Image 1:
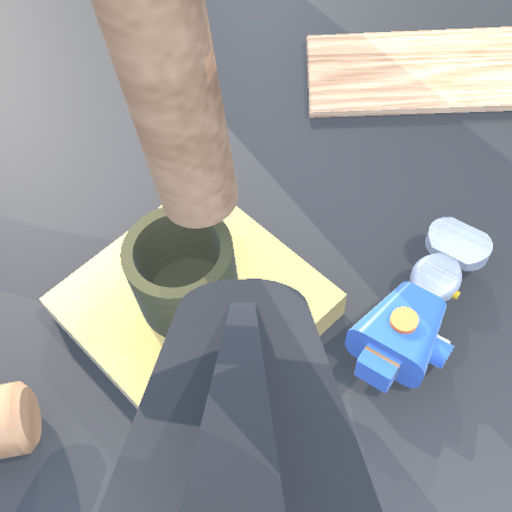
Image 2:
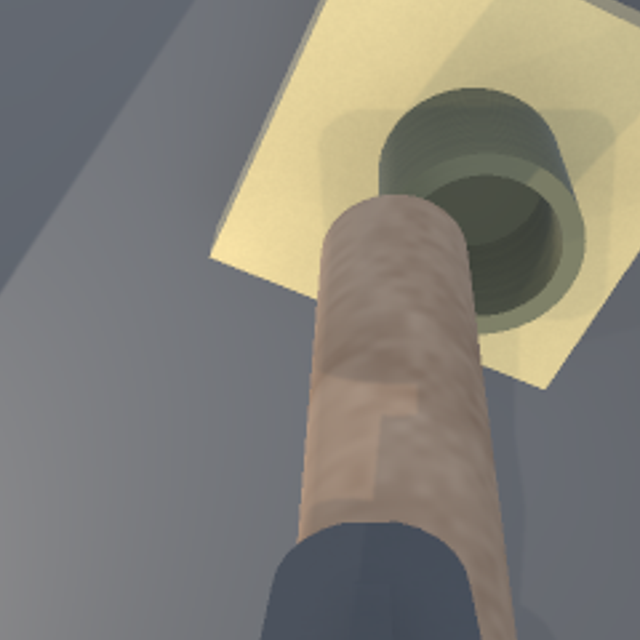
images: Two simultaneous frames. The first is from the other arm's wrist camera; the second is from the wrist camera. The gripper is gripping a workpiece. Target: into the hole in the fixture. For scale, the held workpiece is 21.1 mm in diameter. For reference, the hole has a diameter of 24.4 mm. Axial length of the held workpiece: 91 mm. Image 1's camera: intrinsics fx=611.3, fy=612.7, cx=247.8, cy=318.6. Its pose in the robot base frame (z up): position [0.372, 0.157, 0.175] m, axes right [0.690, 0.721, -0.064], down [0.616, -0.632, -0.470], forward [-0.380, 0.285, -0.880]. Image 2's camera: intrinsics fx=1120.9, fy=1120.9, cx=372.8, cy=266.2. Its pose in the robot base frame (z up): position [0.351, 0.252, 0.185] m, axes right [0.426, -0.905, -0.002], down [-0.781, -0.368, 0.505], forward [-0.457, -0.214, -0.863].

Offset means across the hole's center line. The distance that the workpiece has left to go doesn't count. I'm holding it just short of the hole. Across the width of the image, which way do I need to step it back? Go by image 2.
To the right.
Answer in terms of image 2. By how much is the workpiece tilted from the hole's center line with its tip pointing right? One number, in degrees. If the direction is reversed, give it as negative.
0
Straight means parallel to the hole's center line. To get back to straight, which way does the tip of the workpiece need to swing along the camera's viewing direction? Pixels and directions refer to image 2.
Away from the camera
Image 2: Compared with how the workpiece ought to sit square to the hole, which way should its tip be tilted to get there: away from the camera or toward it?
Away from the camera
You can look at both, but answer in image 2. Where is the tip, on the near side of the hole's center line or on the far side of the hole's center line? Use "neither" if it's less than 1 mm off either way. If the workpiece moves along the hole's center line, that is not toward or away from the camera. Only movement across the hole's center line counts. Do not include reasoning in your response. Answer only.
Near side
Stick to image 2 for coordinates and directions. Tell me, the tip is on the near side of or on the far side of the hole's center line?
Near side
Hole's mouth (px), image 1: x=176, y=249
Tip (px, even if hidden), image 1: x=201, y=202
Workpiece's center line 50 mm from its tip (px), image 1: x=159, y=42
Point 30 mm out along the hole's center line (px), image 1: x=154, y=175
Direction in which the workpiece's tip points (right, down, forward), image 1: [0.10, 0.48, 0.87]
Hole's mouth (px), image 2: x=481, y=248
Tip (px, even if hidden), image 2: x=394, y=251
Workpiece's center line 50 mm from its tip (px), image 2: x=399, y=496
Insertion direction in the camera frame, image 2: [0.00, -0.50, 0.86]
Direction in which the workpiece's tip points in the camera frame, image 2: [0.00, -0.54, 0.84]
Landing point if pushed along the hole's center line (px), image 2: x=393, y=232
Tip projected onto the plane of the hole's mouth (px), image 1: x=204, y=214
